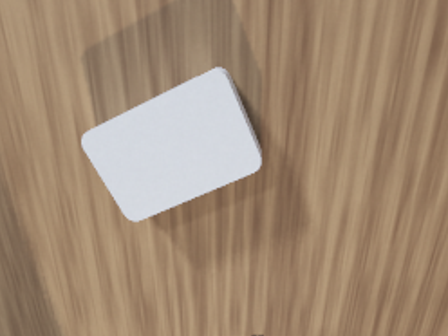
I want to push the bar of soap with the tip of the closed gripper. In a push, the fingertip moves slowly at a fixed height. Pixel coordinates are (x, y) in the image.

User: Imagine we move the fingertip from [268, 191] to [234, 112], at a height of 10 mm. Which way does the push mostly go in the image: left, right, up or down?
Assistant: up

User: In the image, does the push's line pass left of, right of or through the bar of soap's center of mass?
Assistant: Right of it

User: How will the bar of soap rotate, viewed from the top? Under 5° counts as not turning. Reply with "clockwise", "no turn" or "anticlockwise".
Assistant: anticlockwise
